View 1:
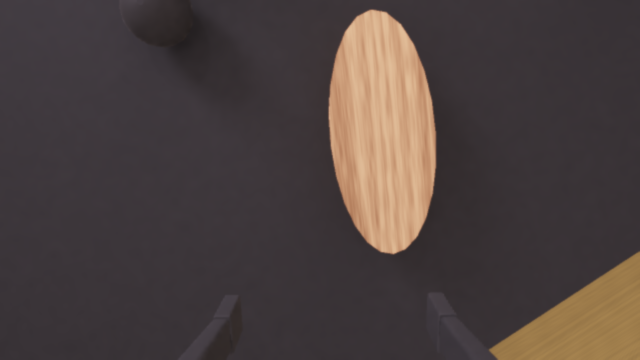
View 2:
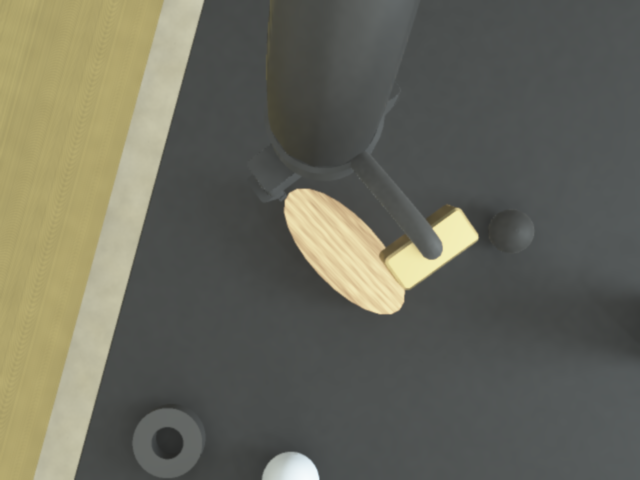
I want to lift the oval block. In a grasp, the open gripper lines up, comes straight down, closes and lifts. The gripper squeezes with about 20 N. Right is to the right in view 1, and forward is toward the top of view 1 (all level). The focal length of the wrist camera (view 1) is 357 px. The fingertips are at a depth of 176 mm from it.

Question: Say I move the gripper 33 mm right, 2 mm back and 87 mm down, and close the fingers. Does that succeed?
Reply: No

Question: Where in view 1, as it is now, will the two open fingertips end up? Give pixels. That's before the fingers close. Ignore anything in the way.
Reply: (314, 249) and (439, 247)

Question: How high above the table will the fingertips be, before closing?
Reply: 23 mm

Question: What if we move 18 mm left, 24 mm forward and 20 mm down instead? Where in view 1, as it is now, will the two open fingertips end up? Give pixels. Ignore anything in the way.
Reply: (216, 251) and (385, 248)

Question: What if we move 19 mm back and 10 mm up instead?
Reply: (238, 359) and (429, 358)

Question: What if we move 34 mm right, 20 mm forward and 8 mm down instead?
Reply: (310, 268) and (492, 265)

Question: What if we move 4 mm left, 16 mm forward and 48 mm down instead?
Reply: (253, 246) and (400, 243)

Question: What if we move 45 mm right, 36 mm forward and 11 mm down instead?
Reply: (333, 237) and (515, 234)

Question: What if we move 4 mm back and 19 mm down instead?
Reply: (250, 299) and (417, 297)

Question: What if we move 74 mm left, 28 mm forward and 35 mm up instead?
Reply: (27, 294) and (260, 292)
